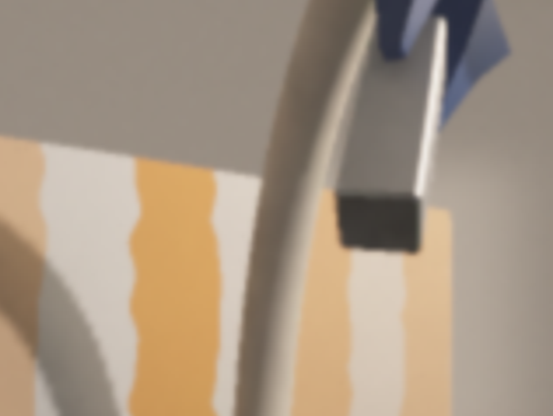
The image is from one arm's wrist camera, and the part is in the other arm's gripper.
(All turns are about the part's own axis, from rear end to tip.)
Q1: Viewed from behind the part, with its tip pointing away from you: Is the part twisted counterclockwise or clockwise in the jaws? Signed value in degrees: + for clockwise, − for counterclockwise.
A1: -17
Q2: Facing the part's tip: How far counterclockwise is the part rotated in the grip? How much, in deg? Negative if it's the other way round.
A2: -17
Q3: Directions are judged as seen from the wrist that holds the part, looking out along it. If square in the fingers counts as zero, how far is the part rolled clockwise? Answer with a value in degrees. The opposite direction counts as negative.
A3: -17
